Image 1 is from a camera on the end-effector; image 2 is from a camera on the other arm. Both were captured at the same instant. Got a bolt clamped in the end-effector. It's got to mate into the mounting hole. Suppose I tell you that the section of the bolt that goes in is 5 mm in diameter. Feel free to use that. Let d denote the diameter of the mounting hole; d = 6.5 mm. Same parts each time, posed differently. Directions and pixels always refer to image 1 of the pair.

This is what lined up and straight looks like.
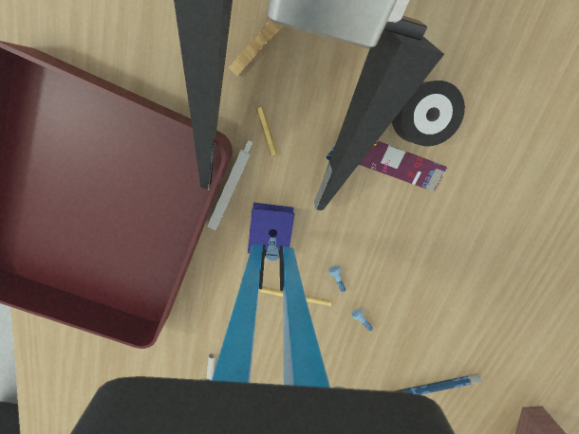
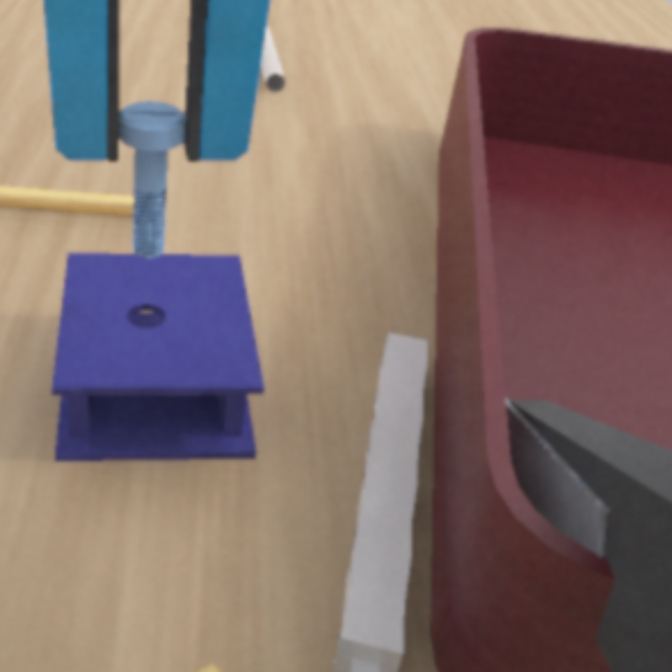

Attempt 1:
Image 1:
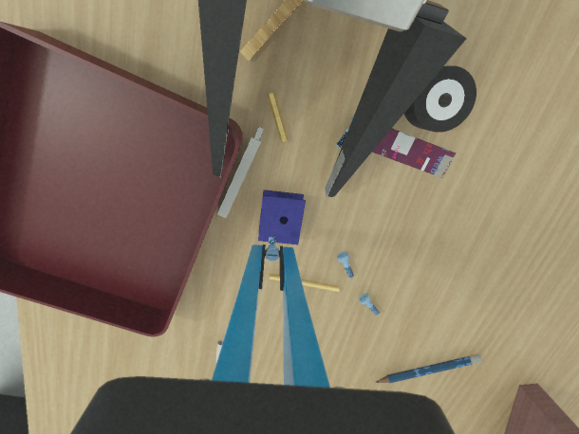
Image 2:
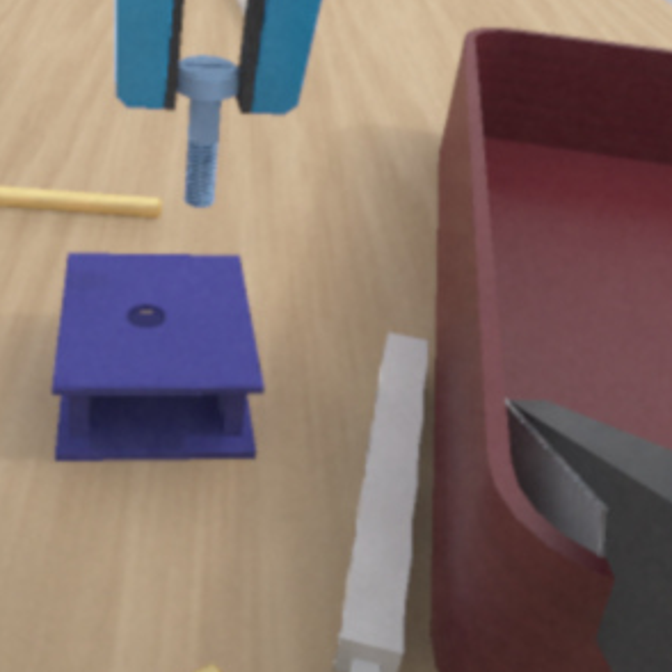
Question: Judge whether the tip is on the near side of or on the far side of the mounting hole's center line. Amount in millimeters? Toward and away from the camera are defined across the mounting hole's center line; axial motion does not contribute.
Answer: Far side, 7 mm
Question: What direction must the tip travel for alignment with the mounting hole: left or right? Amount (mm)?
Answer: Right, 10 mm

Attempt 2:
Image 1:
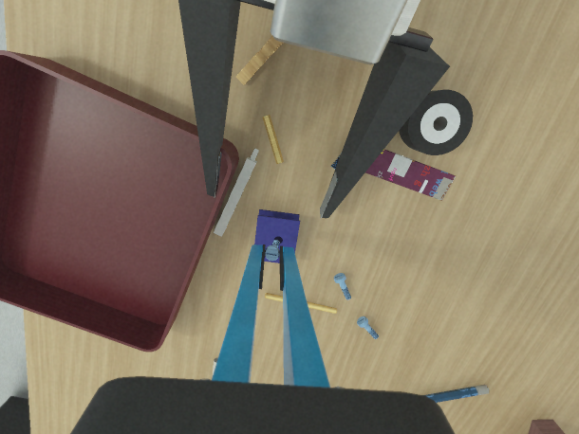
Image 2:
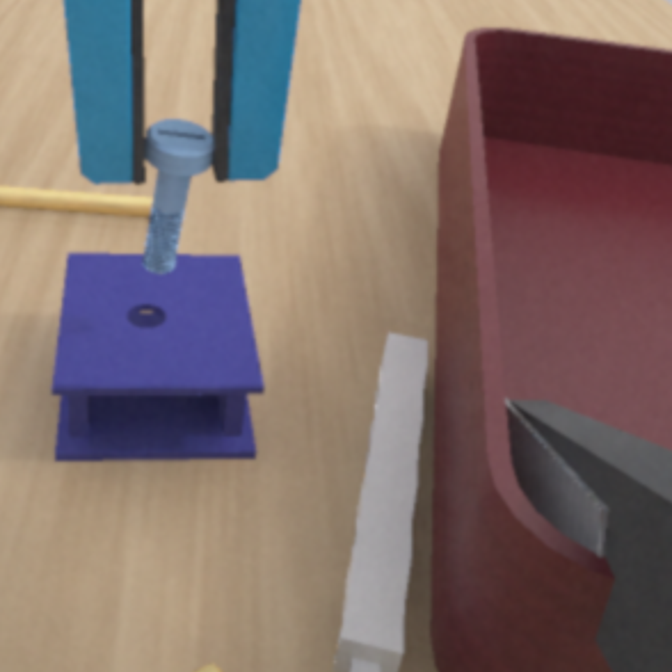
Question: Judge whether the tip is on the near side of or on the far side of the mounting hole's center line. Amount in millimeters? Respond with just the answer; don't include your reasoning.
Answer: Near side, 3 mm
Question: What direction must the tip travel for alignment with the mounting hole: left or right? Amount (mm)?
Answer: Right, 1 mm

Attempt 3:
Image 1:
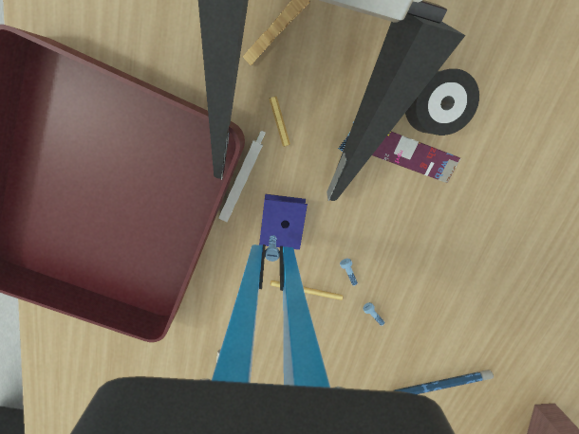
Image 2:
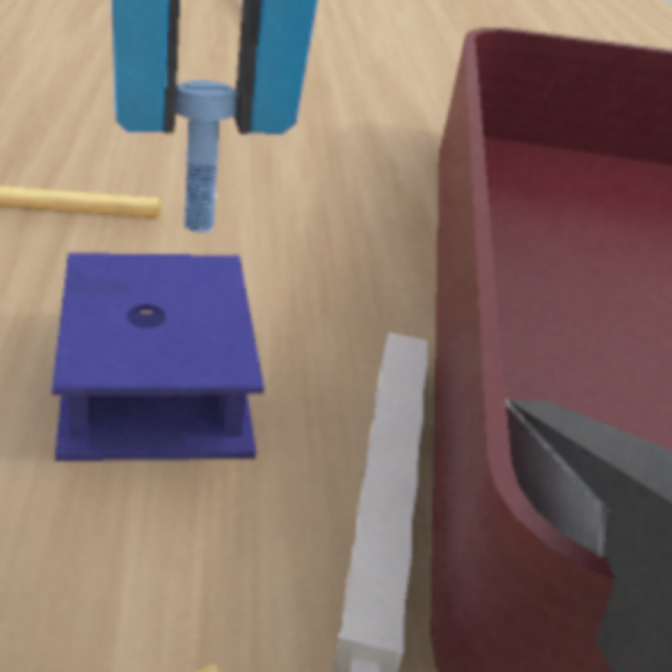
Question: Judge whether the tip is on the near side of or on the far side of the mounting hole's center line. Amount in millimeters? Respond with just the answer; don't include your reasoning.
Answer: Far side, 5 mm
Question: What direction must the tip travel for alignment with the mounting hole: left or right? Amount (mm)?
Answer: Right, 9 mm

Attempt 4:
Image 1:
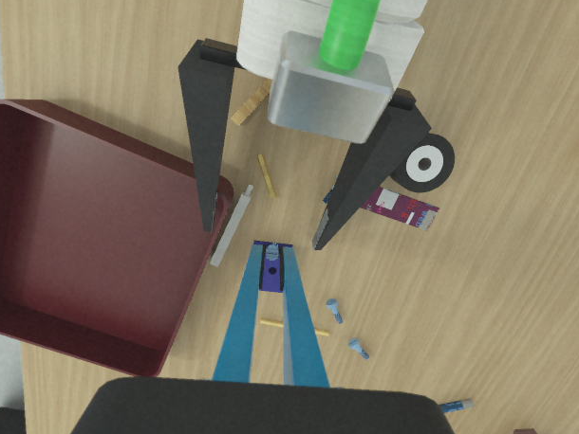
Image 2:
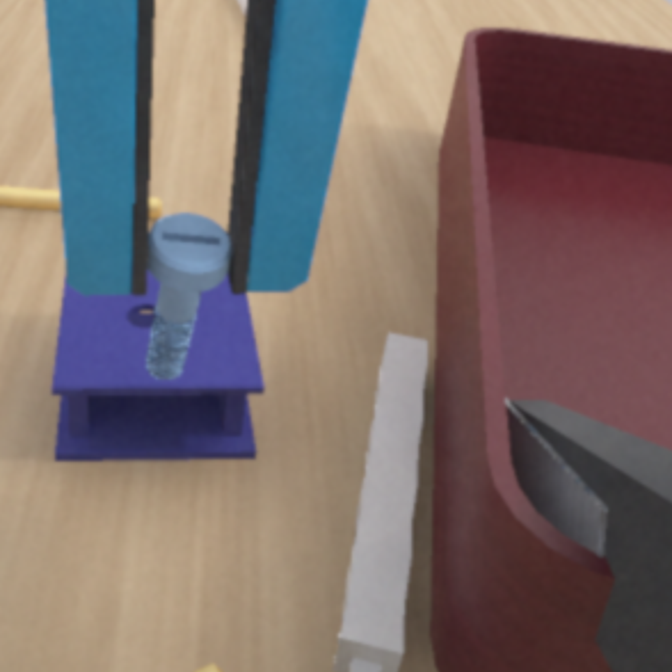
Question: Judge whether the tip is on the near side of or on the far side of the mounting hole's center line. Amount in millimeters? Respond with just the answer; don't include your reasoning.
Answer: Near side, 27 mm
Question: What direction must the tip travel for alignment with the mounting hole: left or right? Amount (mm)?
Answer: Left, 1 mm
